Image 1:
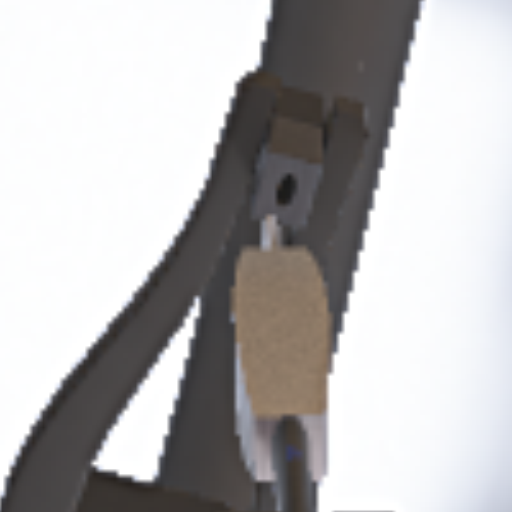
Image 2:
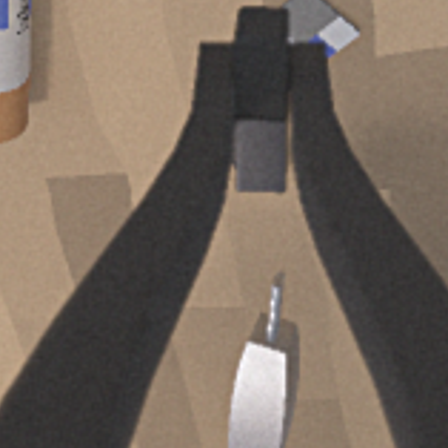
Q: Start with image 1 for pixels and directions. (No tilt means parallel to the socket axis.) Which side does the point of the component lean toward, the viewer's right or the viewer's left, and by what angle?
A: The viewer's left, 5°
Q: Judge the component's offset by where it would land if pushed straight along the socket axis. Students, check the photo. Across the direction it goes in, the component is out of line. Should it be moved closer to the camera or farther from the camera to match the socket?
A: Farther
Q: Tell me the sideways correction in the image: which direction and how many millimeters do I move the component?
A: Right, 1 mm
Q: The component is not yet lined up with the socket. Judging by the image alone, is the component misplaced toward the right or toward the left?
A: Toward the left
